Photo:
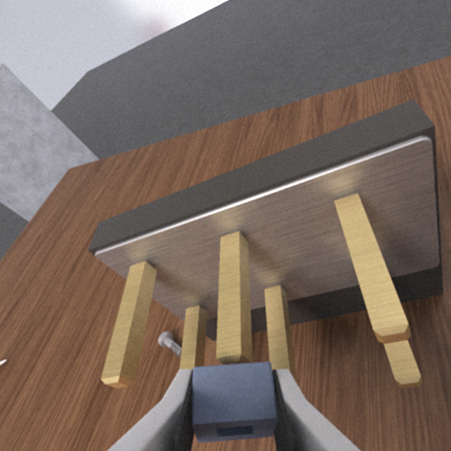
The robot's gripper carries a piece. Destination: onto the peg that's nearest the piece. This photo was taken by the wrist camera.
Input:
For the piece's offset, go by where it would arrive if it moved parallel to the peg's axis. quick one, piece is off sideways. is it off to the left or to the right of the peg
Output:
to the left
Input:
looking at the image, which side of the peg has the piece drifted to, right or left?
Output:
left
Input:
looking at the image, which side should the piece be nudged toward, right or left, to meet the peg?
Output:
right
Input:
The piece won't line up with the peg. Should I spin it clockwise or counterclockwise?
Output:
Spin it 27° counterclockwise.
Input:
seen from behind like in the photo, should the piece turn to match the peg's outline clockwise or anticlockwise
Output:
anticlockwise
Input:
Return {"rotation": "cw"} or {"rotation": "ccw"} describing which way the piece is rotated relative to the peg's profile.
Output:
{"rotation": "cw"}
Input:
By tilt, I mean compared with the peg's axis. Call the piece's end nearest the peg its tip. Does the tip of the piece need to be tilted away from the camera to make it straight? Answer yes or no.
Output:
no
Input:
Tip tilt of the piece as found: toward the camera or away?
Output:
As found, the tip is tilted 2° away from the camera.
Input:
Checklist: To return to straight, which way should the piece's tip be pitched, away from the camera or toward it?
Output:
The tip should be pitched 2° toward the camera.
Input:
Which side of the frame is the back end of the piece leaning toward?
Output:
Right
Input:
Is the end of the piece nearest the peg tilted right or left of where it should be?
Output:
left
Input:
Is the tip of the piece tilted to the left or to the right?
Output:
The tip is tilted to the left.
